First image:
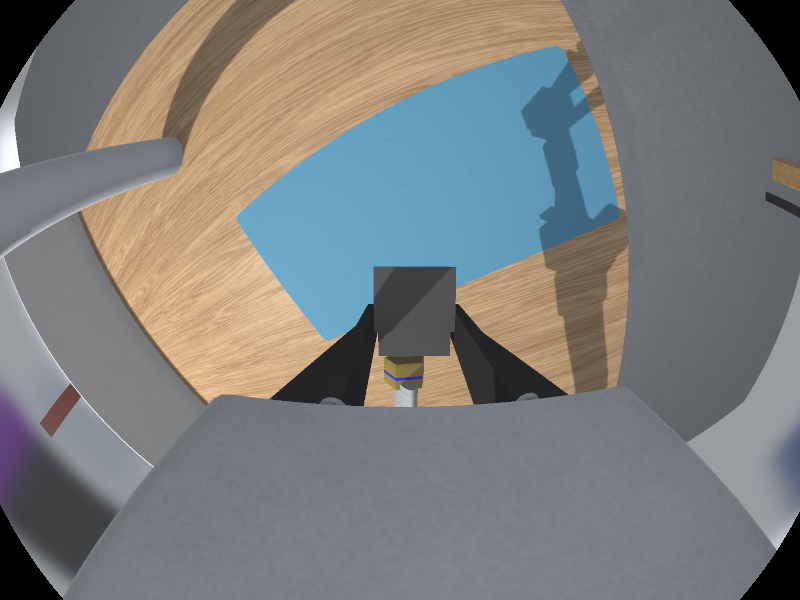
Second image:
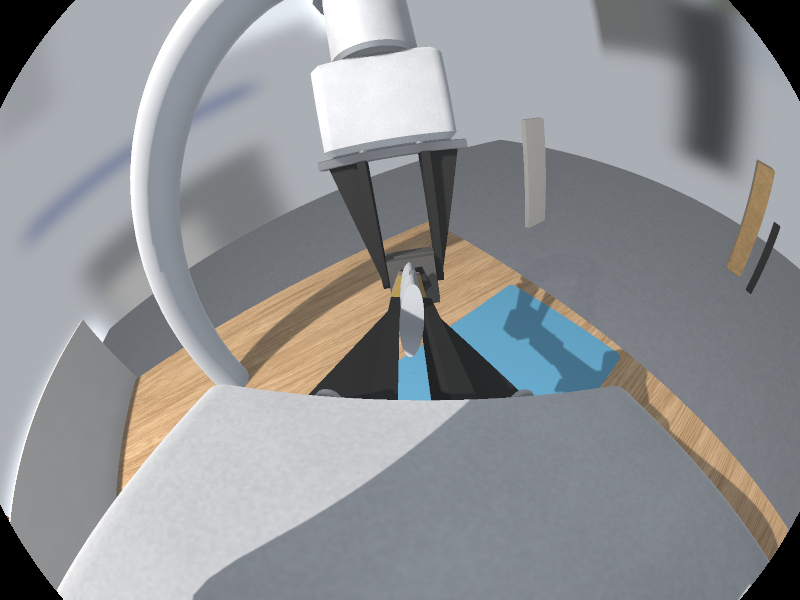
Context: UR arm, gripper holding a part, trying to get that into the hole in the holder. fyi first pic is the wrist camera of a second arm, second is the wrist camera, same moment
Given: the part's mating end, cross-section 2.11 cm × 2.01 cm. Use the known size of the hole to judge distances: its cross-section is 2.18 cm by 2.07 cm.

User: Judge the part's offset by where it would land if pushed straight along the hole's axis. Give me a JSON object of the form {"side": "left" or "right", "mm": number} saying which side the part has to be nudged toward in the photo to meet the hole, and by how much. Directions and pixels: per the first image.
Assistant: {"side": "right", "mm": 3.7}
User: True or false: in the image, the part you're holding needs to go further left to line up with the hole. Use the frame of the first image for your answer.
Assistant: False
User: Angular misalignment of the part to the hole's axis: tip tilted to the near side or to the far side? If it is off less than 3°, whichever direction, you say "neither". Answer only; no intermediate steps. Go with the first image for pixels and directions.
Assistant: neither
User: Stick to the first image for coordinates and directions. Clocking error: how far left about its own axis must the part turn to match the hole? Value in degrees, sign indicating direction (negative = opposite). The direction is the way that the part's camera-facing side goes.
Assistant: 10.6
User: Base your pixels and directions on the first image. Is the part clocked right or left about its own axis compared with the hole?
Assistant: Right
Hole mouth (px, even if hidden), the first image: (413, 345)
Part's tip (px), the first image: (405, 358)
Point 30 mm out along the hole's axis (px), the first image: (412, 399)
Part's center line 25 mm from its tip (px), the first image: (405, 402)
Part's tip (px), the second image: (408, 285)
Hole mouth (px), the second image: (413, 282)
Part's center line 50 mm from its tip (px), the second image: (410, 310)
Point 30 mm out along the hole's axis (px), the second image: (415, 294)
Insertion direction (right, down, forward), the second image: [0.00, -0.31, 0.95]
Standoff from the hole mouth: 6.3 mm
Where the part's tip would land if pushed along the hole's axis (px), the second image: (408, 282)
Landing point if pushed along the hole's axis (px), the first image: (405, 346)
